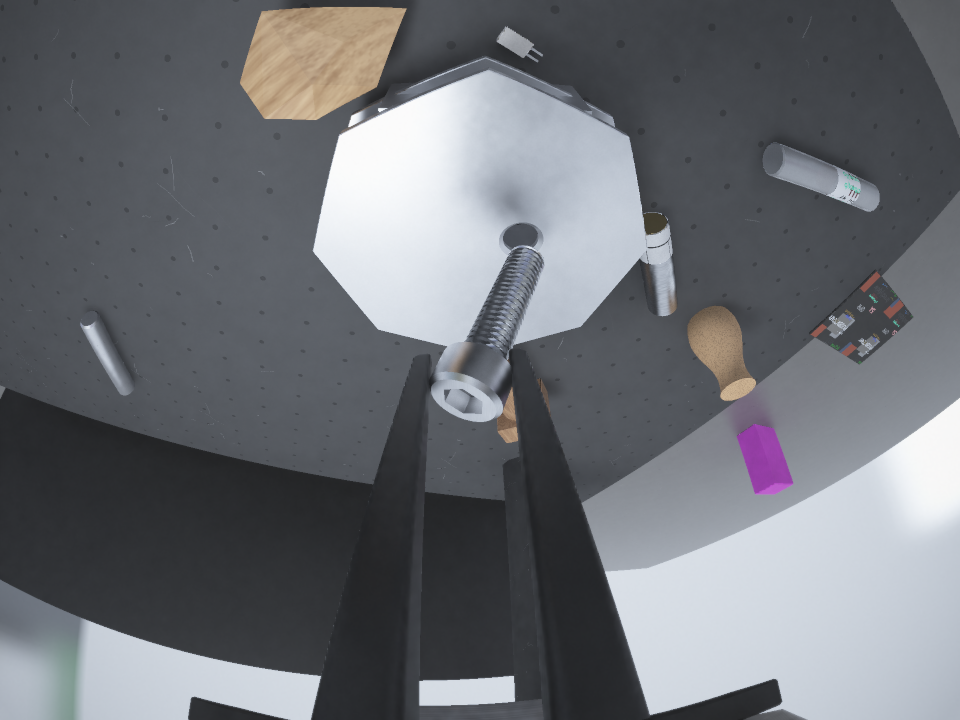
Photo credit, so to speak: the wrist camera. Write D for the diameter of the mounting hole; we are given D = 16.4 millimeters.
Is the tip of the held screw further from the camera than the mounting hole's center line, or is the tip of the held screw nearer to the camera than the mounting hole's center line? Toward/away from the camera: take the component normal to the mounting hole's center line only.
Nearer

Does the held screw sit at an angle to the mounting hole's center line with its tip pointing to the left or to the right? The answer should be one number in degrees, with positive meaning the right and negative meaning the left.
21

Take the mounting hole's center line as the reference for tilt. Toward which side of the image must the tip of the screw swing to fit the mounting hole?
Left

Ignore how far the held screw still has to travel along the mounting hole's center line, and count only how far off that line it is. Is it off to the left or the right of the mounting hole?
right

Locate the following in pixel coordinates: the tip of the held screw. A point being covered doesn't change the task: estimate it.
(527, 259)

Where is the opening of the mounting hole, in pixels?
(521, 240)

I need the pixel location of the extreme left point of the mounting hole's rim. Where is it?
(503, 244)

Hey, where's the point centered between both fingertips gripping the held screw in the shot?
(470, 357)

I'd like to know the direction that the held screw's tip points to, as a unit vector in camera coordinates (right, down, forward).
[0.34, -0.74, 0.58]

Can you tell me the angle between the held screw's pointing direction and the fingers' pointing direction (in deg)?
24°

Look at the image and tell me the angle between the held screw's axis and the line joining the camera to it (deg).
40°

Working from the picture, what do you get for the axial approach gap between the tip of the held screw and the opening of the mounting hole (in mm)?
19.1 mm

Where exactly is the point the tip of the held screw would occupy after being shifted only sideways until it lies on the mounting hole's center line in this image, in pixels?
(526, 267)

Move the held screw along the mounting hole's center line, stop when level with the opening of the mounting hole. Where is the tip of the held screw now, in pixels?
(521, 233)

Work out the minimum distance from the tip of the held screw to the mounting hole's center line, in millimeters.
4.3 mm
